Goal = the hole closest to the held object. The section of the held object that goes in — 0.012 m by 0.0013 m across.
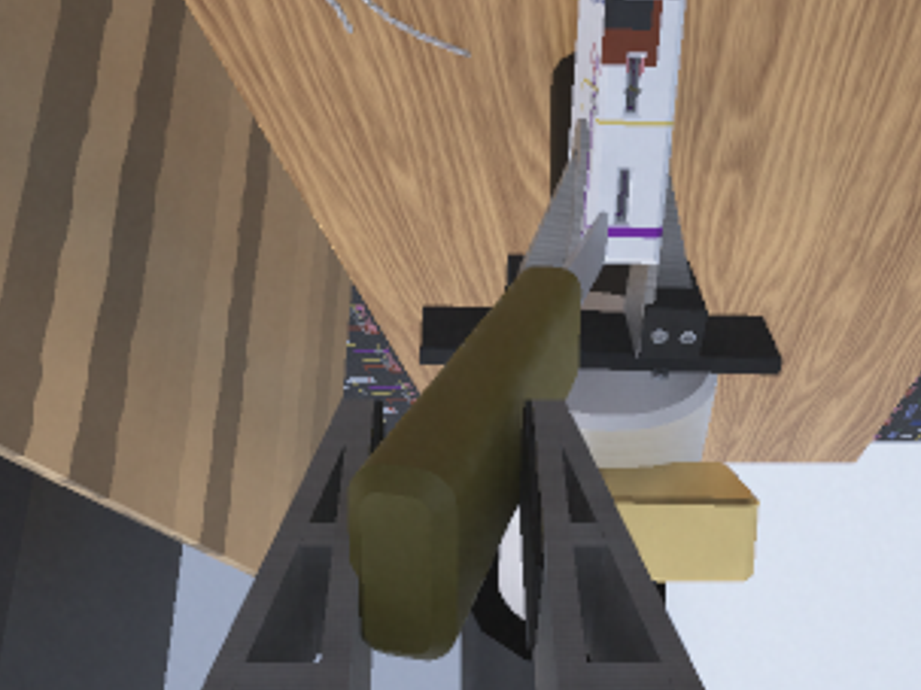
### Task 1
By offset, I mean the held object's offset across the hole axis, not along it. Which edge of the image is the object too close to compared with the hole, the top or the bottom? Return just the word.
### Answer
bottom

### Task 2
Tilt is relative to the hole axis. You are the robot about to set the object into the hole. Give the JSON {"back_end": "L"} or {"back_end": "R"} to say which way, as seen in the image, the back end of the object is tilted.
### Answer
{"back_end": "L"}

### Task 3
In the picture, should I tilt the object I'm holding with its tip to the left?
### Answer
Yes

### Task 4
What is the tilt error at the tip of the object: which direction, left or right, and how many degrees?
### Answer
Right, 15°

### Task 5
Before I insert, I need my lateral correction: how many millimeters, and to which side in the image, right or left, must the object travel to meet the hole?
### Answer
7.6 mm, right

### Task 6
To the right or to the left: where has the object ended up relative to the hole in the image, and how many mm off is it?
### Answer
To the left, 7.6 mm

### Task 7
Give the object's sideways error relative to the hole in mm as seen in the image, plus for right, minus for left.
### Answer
-7.6 mm
